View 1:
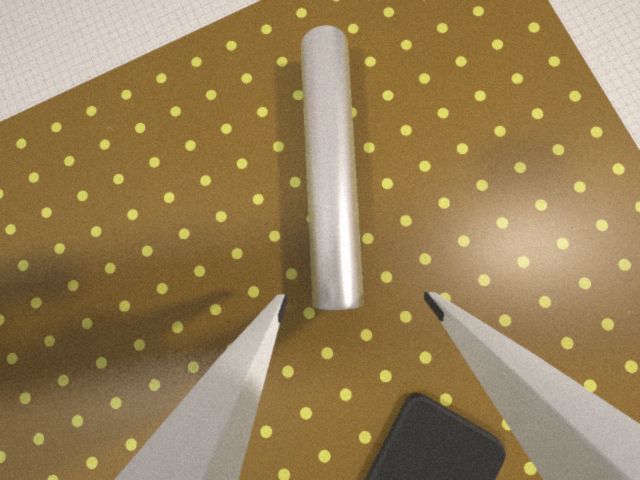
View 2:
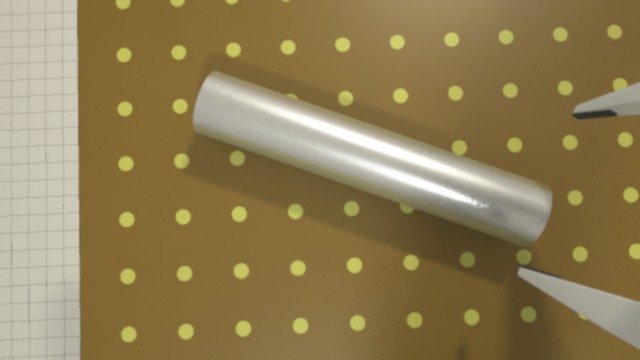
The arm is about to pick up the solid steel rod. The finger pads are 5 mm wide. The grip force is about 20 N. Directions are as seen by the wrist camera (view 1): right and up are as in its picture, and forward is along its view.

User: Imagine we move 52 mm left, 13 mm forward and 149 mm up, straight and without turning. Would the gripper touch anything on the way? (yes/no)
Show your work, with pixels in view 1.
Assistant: Path of the gripper's tip: [355, 296] to [266, 46]
Height above the table: 50 mm to 50 mm
Nothing is in the way.
Answer: no

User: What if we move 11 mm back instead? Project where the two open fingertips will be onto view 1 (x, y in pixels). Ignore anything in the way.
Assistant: [284, 302] and [433, 300]

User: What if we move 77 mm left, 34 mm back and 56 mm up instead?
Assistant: [91, 183] and [269, 177]

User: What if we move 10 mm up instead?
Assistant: [287, 279] and [423, 277]

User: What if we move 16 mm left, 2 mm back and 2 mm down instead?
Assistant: [258, 301] and [395, 299]

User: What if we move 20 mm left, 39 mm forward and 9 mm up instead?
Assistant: [267, 271] and [372, 269]

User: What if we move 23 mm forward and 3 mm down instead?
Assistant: [292, 293] and [408, 291]

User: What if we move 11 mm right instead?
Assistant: [307, 297] and [443, 295]
